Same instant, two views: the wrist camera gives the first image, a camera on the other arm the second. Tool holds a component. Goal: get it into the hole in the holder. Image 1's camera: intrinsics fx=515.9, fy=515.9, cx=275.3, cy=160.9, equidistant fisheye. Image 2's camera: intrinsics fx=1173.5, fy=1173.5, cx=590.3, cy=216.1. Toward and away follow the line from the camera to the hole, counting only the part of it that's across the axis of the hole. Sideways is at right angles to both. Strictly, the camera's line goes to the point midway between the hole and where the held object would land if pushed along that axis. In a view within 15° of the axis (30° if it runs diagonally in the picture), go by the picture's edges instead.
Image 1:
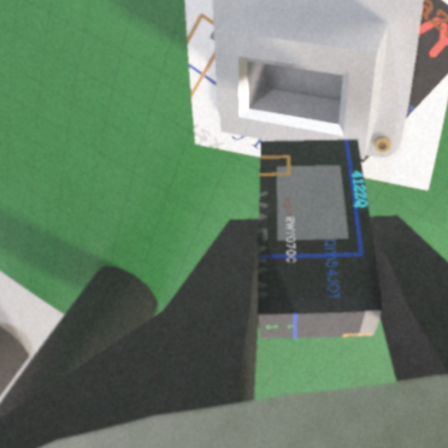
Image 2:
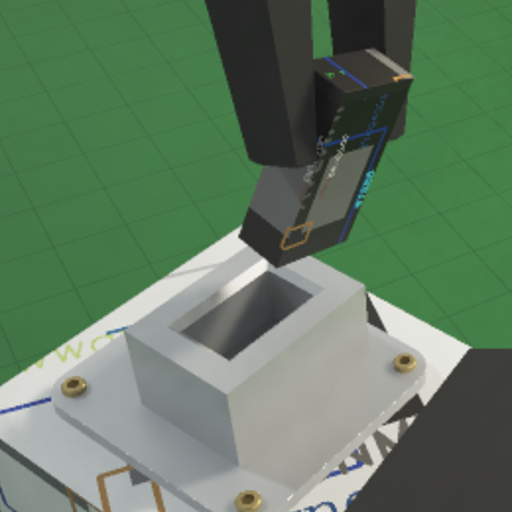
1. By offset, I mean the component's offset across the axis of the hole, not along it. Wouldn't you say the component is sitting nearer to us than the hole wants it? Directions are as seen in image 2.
No
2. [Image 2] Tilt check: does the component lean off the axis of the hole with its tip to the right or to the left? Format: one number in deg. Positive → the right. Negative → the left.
-22
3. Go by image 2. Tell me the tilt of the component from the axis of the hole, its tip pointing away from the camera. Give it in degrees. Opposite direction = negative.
-2
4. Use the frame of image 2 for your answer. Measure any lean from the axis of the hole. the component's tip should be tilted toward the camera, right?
no
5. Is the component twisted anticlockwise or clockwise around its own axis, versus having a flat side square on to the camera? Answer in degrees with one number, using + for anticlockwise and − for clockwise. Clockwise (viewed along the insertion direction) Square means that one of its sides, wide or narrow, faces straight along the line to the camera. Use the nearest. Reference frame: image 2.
-32
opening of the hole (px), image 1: x=291, y=95
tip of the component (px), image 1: x=308, y=156
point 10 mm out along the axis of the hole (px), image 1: x=279, y=114
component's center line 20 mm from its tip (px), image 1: x=313, y=228
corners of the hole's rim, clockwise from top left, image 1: x=244, y=63, x=341, y=78, x=337, y=128, x=245, y=112
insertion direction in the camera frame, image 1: [0.31, -0.54, 0.78]
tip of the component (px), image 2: x=293, y=239
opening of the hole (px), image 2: x=248, y=307
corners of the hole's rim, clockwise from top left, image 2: x=179, y=325, x=266, y=263, x=313, y=289, x=228, y=354
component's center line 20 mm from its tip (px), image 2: x=324, y=161
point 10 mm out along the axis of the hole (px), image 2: x=242, y=271
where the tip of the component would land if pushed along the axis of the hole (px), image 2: x=299, y=295
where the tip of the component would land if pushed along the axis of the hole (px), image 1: x=325, y=122
